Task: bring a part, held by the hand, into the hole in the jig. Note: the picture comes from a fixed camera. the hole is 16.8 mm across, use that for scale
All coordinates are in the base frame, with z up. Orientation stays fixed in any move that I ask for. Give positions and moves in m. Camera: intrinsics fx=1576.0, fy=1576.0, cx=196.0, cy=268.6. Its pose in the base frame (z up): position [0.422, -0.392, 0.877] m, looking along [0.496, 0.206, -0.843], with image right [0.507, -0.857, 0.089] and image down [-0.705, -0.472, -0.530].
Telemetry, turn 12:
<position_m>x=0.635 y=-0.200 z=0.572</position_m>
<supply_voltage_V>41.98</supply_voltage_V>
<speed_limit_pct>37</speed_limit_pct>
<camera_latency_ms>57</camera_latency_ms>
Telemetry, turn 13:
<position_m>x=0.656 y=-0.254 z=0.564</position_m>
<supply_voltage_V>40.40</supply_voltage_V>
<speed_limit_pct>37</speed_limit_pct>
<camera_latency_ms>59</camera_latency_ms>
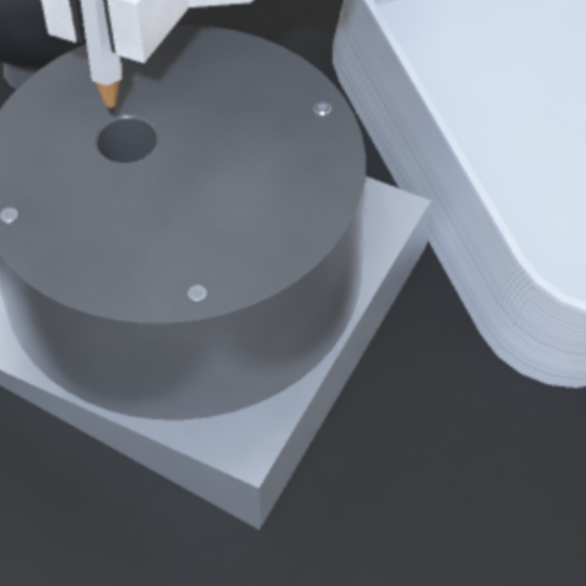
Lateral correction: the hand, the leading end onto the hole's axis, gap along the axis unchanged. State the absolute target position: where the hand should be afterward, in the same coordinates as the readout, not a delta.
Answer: x=0.655 y=-0.258 z=0.565
